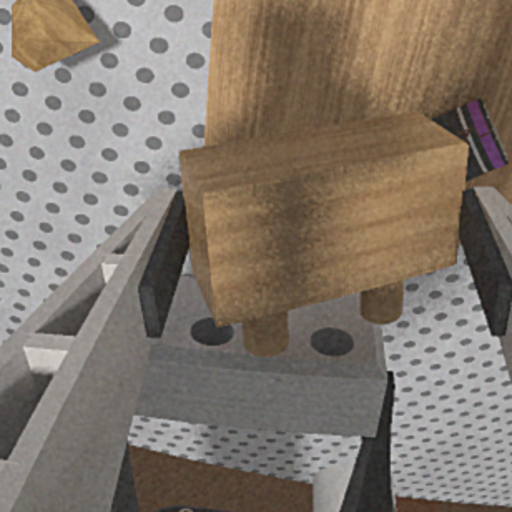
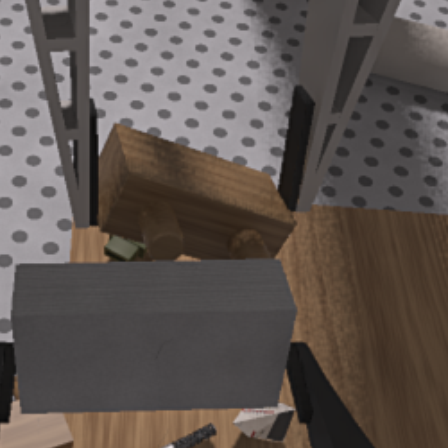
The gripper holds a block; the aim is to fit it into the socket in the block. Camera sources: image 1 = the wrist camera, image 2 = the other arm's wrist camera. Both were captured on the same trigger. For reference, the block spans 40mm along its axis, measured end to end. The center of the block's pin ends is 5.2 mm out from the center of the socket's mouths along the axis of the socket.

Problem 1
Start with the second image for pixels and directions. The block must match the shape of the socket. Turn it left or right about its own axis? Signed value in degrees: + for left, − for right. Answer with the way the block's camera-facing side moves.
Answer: 23
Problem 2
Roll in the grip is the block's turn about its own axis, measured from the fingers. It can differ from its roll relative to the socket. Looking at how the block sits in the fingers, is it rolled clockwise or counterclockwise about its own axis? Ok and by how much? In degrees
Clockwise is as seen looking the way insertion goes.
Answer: 23 deg counterclockwise
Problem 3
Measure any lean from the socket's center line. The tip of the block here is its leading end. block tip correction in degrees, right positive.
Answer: -5
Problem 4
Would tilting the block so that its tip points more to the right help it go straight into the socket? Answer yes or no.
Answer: no
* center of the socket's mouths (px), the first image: (272, 337)
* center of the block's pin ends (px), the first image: (325, 328)
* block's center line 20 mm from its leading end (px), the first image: (325, 245)
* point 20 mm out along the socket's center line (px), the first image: (277, 258)
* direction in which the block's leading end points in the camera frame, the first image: [0.01, 0.93, 0.38]
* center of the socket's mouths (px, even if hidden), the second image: (170, 283)
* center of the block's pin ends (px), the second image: (213, 262)
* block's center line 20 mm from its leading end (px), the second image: (195, 215)
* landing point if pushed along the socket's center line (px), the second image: (216, 275)
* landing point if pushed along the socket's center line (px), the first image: (322, 347)
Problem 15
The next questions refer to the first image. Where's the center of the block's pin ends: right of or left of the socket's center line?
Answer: right
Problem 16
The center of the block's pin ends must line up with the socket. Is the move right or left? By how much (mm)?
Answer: 10.7 mm left
